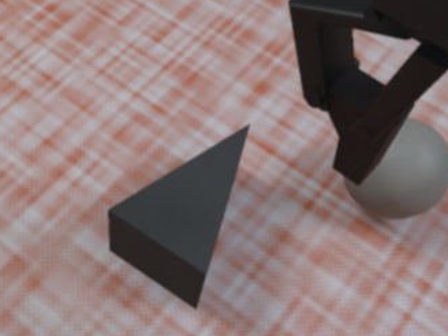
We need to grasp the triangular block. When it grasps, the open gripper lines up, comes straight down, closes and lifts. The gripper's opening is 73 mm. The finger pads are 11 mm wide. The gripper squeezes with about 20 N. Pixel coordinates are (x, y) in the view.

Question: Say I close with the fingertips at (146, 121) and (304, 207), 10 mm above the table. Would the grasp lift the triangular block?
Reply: Yes.
